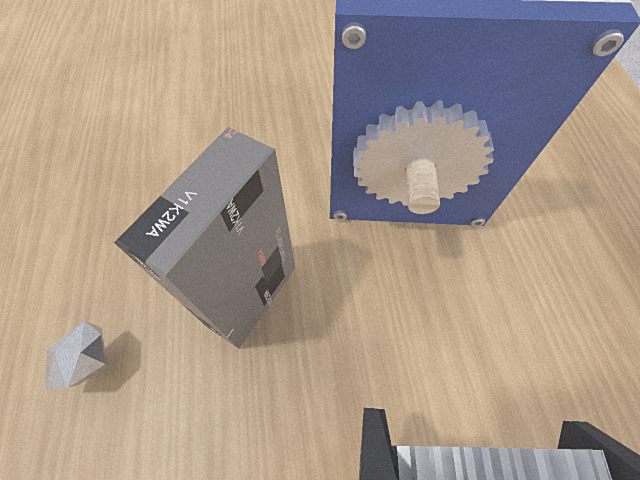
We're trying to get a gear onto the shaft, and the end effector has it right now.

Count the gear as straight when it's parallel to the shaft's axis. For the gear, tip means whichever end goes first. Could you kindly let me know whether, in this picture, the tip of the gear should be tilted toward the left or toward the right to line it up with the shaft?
The tip should be tilted toward the right.
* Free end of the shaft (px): (423, 205)
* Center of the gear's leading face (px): (484, 447)
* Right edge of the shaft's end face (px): (439, 203)
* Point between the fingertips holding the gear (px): (469, 436)
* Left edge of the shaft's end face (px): (408, 207)
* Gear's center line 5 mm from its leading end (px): (488, 469)
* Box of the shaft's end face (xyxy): [408, 197, 439, 213]
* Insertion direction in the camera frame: [0.06, -0.88, 0.47]
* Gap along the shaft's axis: 75.9 mm
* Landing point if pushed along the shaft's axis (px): (452, 206)
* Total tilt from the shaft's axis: 3°
